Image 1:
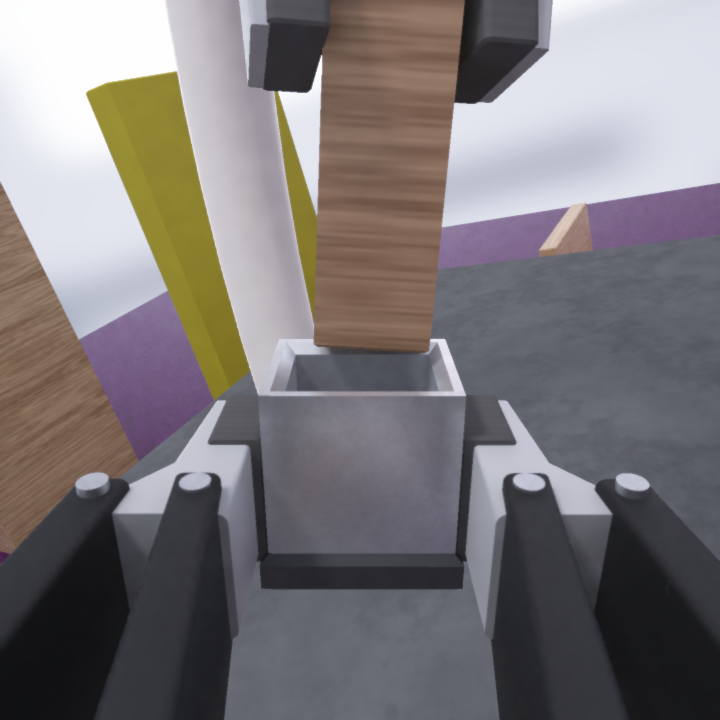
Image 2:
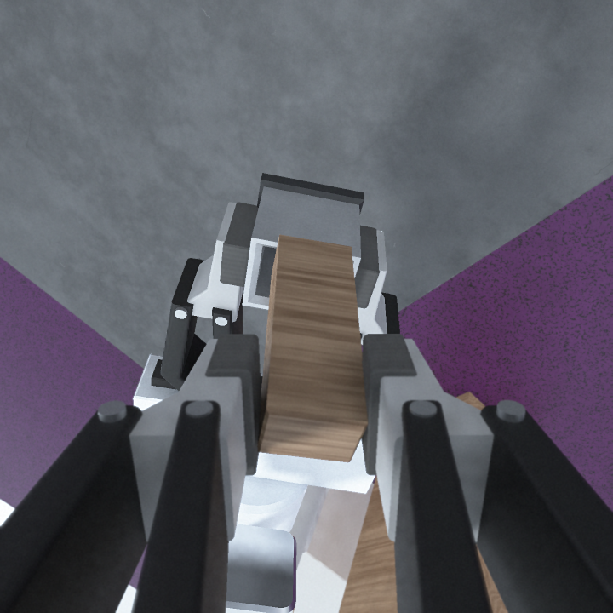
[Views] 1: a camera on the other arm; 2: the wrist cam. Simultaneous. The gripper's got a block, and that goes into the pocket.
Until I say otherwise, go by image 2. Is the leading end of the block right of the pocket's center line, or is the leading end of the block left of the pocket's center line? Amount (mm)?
Right, 2.9 mm
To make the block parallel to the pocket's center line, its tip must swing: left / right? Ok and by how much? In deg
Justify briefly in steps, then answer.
Tip at (310, 259)
50 mm back along its center line: (310, 385)
If it were straight, that would be at (299, 384)
The difference has a component of 11.4 px right
At about 4.18 px/mm, that's 11.4 / 4.18 = 2.7 mm
Its tail end leans asin(2.7 / 50) = 3° that way, so its tip points left
Final answer: Right, 3°
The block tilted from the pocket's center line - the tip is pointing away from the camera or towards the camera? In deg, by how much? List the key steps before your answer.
Tip at (310, 259)
50 mm back along its center line: (310, 385)
If it were straight, that would be at (299, 384)
The difference has a component of 0.5 px away from the camera
At about 2.72 px/mm, that's 0.5 / 2.72 = 0.2 mm
Its tail end leans asin(0.2 / 50) = 0° that way
Final answer: 0°
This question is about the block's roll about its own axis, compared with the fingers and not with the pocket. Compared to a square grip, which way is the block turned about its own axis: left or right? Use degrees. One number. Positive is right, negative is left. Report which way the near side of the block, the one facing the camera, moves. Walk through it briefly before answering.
Across its tip, its midline runs from (277, 254) to (342, 265)
Square in the fingers, that would run from (277, 259) to (343, 259)
So it's rolled about 12° right
Final answer: 12
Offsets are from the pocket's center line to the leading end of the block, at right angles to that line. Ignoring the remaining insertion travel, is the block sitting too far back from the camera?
No.
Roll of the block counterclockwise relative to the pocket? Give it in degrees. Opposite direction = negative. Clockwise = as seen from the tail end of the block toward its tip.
-1
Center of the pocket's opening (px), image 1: (362, 364)
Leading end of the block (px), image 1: (371, 337)
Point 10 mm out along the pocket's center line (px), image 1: (362, 312)
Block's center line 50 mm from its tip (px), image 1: (388, 63)
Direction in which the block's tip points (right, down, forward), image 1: [-0.05, 0.93, 0.36]
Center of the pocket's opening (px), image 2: (298, 282)
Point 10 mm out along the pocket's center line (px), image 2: (296, 302)
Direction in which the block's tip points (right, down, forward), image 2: [0.00, -0.67, 0.74]
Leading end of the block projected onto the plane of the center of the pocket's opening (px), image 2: (310, 257)
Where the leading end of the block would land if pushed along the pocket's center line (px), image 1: (371, 344)
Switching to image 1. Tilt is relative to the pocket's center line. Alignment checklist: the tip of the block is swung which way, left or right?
left
